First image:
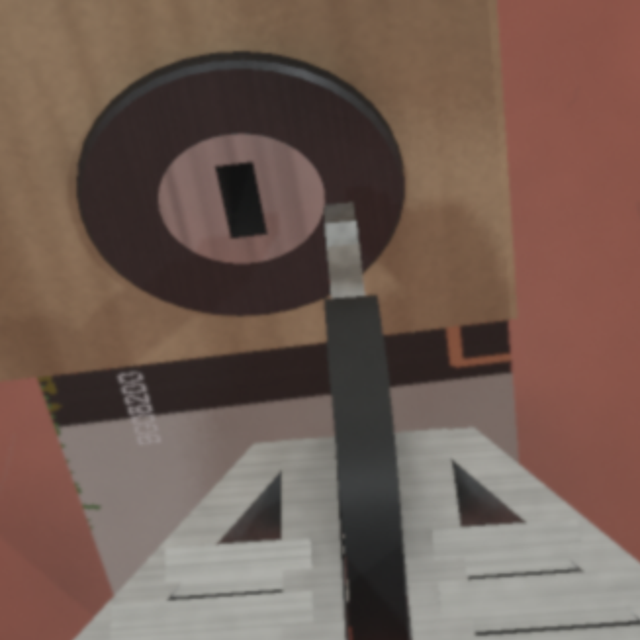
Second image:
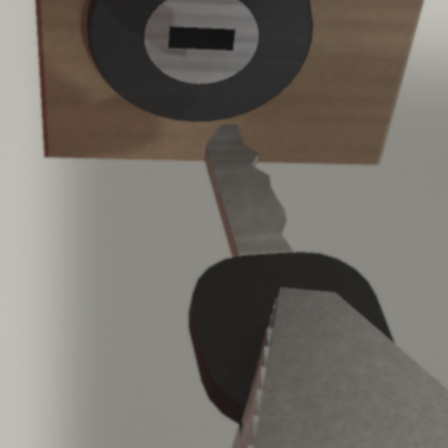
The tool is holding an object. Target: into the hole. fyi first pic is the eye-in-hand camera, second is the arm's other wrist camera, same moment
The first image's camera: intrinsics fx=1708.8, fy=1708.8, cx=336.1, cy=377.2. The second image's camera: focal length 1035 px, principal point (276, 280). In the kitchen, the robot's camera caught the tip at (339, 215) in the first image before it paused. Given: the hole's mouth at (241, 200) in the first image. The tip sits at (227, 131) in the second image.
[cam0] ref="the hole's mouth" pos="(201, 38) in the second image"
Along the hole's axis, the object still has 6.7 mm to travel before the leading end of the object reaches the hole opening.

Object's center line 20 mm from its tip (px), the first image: (356, 388)
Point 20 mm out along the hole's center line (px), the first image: (244, 393)
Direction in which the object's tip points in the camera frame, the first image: [-0.05, -0.60, 0.80]
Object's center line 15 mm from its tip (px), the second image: (259, 232)
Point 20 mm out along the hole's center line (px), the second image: (213, 165)
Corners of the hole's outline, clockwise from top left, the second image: (169, 25), (235, 28), (233, 50), (168, 47)
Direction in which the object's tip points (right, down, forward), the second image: [-0.24, -0.77, 0.59]
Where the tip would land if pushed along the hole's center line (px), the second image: (223, 92)
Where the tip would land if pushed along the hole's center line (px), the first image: (334, 156)
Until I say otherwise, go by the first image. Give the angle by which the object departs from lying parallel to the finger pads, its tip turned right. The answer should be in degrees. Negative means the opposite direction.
-1
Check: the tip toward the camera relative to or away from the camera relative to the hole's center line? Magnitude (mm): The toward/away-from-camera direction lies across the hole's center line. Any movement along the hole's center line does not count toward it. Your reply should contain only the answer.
Toward, 4 mm
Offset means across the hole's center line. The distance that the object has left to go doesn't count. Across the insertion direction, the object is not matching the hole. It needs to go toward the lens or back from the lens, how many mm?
Back from the lens, 4 mm.
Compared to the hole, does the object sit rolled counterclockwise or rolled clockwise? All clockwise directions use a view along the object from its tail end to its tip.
Clockwise
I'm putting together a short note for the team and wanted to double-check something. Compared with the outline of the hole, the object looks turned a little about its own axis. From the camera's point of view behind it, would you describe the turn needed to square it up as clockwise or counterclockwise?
Counterclockwise
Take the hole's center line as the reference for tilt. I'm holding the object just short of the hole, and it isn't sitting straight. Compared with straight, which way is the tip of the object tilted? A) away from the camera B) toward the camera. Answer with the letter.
A
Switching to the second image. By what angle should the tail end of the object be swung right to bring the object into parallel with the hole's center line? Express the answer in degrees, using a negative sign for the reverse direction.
-8
